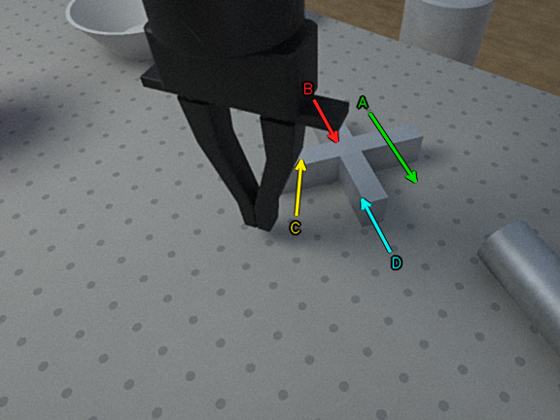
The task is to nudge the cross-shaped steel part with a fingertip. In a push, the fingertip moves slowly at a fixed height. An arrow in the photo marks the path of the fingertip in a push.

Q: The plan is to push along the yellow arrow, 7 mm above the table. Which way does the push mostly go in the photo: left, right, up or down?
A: up

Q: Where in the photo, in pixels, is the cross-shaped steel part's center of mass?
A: (345, 159)

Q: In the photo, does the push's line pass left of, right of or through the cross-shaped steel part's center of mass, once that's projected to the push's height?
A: Left of it

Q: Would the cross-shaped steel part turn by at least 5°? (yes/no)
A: yes
